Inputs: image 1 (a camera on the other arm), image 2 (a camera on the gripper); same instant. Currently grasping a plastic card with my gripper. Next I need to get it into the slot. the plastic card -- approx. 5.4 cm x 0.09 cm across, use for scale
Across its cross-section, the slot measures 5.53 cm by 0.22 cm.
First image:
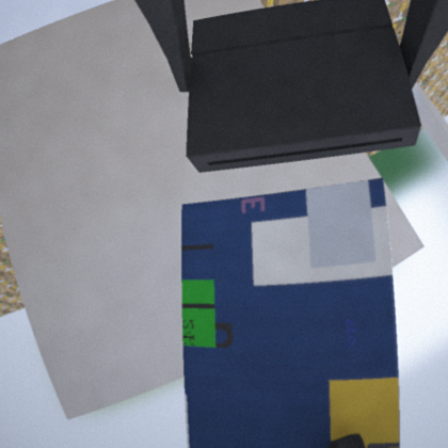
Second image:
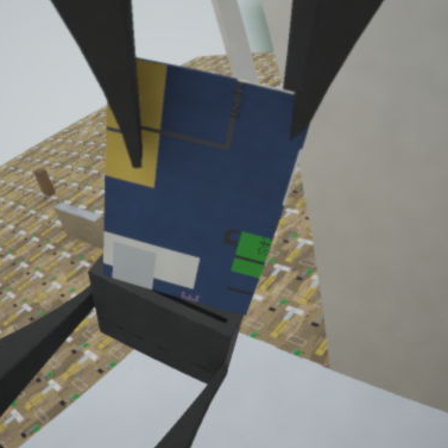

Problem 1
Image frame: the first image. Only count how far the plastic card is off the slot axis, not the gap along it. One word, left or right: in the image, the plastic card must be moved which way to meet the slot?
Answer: right
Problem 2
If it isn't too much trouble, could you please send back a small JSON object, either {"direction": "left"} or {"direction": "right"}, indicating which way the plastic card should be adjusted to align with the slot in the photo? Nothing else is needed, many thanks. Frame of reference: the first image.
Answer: {"direction": "right"}
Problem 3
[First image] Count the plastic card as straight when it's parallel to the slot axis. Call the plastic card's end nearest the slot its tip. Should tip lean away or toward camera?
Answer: away
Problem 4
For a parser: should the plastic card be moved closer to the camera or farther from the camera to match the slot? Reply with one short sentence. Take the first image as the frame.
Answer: It should be moved farther from the camera.
